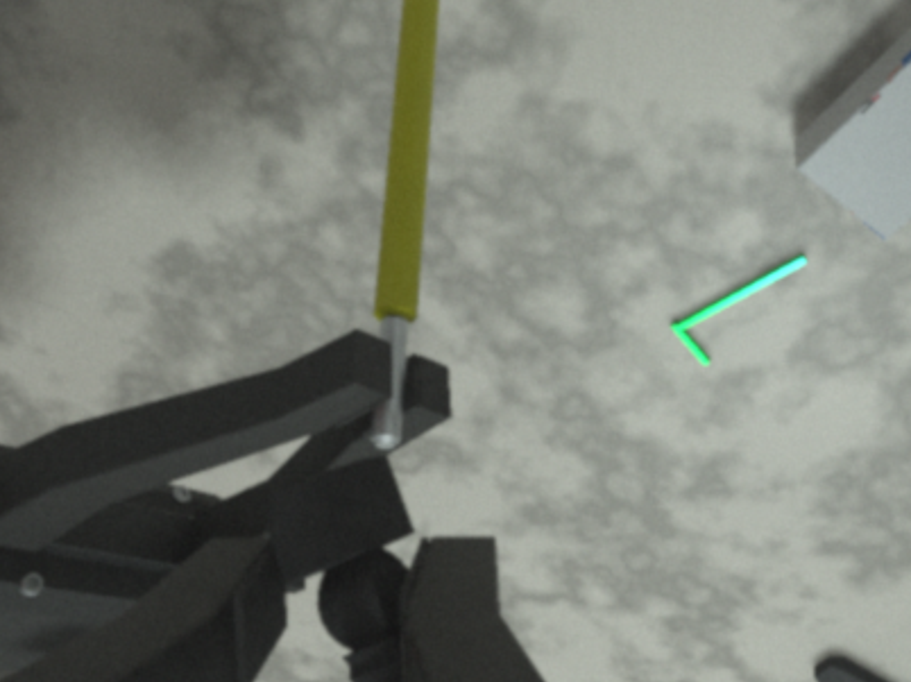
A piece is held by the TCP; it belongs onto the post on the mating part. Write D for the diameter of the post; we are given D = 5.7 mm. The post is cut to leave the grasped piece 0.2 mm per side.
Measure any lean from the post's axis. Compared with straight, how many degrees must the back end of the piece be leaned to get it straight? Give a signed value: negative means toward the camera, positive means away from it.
-9.6°

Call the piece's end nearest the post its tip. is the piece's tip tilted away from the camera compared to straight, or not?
no

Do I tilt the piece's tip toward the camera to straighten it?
No.

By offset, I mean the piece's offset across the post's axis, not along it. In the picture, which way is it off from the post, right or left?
left

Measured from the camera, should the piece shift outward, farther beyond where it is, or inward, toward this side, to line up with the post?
Outward

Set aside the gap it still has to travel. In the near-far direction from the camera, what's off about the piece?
It's too near the camera.

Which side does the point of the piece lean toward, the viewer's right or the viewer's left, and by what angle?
The viewer's left, 24.4°
